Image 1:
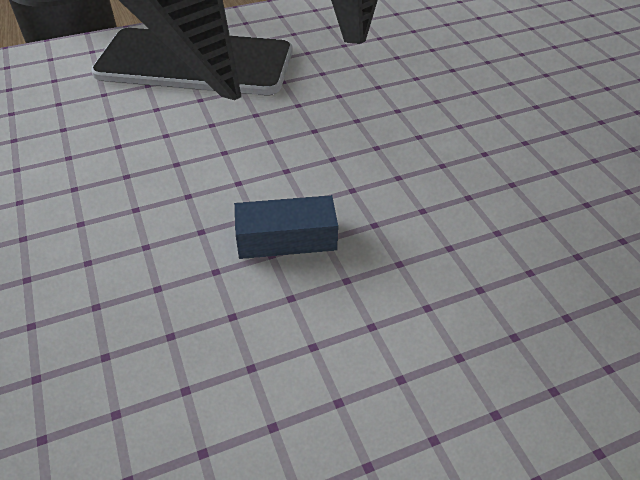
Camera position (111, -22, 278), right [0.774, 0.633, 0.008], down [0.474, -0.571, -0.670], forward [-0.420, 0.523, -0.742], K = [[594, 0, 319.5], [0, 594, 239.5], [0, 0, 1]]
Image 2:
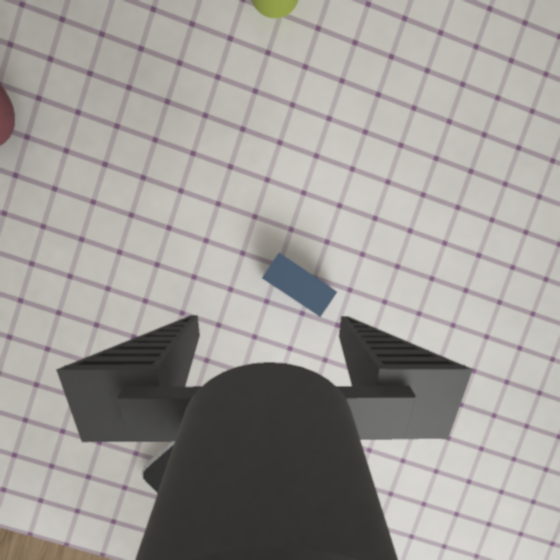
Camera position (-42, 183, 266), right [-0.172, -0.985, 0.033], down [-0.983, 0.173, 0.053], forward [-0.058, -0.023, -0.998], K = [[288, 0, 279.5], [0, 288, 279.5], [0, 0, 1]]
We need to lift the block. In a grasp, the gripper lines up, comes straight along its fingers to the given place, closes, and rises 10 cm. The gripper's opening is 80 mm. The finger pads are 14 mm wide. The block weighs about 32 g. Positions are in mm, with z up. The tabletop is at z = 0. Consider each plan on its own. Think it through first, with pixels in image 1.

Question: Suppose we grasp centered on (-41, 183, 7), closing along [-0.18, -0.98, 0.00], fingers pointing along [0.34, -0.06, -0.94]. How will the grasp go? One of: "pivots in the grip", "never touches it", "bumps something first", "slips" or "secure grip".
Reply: Open fingertips: (284, 260) and (381, 200)
Their height above the table: 7 mm
Way in: a finger hits the block at (268, 232).
Answer: bumps something first

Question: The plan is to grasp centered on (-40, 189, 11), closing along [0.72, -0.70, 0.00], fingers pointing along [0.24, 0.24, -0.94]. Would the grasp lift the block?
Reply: Open fingertips: (334, 175) and (352, 267)
Their height above the table: 11 mm
Way in: clear.
The fingers overlap it by 14 mm from their tips.
Width at the pads: 26 mm
Once gripped, the pads press on it head-on.
Weight: about 32 g
Center of mass: (286, 226)
The pads can hold that.
Answer: Yes.

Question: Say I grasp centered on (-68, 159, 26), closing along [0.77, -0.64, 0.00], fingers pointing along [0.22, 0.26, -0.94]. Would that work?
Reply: Open fingertips: (267, 165) and (287, 258)
Their height above the table: 26 mm
Way in: clear.
Between the pads: nothing. They close 2 mm short of it.
Answer: No

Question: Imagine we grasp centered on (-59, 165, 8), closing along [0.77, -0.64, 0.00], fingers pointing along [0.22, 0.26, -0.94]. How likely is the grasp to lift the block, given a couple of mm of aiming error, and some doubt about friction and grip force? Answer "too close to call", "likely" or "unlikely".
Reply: Open fingertips: (284, 187) and (306, 280)
Their height above the table: 8 mm
Way in: clear.
The fingers overlap it by 18 mm from their tips.
Width at the pads: 27 mm
Once gripped, the pads press on it head-on.
Weight: about 32 g
Center of mass: (286, 226)
The pads can hold that.
Answer: likely

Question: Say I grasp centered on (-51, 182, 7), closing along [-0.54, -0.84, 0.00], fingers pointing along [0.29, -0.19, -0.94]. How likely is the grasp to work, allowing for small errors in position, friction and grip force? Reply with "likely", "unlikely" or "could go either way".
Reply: Open fingertips: (259, 235) and (380, 208)
Their height above the table: 7 mm
Way in: a finger hits the block at (248, 205).
Answer: unlikely

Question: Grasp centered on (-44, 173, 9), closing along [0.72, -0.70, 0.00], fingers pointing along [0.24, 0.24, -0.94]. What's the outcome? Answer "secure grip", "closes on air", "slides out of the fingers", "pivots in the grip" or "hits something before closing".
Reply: Open fingertips: (315, 189) and (330, 284)
Their height above the table: 9 mm
Way in: clear.
The fingers overlap it by 17 mm from their tips.
Width at the pads: 27 mm
Once gripped, the pads press on it head-on.
Weight: about 32 g
Center of mass: (286, 226)
The pads can hold that.
Answer: secure grip
